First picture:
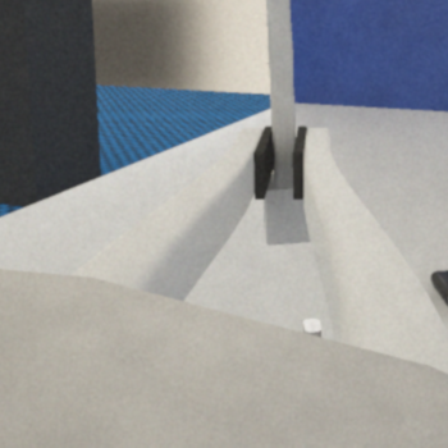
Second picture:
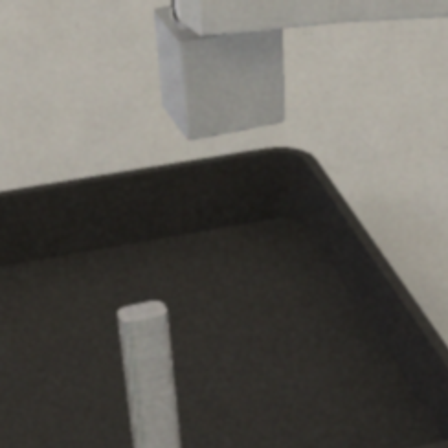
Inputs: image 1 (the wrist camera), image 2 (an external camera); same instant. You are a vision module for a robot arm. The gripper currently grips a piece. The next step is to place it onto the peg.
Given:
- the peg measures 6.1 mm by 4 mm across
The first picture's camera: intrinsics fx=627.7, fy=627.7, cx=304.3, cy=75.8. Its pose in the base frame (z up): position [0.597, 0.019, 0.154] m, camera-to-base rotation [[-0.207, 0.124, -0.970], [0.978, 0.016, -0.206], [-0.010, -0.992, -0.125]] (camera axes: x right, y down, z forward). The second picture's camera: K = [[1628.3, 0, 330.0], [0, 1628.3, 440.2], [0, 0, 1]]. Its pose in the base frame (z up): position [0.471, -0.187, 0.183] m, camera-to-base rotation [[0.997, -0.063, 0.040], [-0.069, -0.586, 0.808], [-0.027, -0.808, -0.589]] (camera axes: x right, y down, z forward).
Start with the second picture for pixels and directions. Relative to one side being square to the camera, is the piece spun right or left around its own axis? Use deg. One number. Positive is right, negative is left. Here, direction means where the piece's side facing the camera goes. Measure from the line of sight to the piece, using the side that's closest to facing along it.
17.6

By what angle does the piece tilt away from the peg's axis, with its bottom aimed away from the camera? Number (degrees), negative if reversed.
1.6

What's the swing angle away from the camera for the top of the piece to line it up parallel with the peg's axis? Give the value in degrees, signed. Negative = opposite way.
1.6

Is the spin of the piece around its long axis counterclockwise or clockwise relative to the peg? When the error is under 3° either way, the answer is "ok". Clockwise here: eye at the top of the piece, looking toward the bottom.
ok

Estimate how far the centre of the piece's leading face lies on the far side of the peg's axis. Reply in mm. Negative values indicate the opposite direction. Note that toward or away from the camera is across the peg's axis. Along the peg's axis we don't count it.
-3.3

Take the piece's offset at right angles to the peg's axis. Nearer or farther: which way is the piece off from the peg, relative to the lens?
Nearer

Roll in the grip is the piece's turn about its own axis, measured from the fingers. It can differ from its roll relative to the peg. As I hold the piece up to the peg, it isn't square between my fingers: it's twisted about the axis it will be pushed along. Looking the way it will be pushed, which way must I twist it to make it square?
Clockwise

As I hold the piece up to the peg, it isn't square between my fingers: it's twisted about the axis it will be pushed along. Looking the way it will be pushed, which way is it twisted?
Counterclockwise

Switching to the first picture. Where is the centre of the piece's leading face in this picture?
[288, 233]

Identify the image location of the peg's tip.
[312, 325]

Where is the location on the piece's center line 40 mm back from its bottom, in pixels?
[279, 51]

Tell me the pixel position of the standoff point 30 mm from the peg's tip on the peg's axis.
[311, 205]

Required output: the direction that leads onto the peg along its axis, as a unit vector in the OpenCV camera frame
[0.01, 0.99, 0.12]

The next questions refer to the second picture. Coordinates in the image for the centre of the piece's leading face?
[223, 114]

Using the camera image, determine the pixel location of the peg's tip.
[142, 311]

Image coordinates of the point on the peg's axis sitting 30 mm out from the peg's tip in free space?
[117, 89]

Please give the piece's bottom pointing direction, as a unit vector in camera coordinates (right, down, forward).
[0.02, 0.79, 0.61]

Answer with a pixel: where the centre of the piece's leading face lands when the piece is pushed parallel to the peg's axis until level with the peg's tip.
[238, 317]

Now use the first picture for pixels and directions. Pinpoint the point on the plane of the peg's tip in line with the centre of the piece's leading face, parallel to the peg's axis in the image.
[289, 351]
